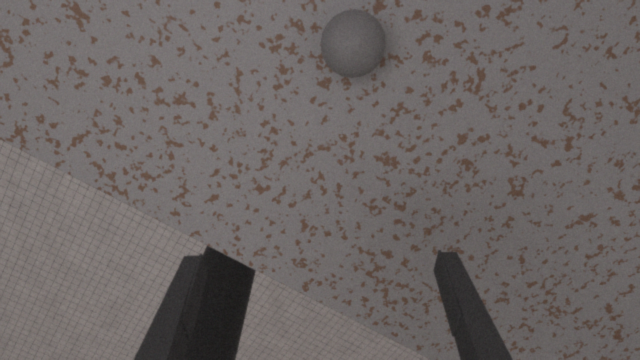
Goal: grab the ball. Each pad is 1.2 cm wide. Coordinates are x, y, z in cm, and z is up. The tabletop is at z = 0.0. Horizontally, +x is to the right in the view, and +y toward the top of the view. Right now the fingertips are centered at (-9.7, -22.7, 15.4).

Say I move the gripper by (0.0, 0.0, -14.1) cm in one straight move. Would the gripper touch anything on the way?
No

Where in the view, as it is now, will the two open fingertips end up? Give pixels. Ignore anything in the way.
(256, 144) and (381, 143)
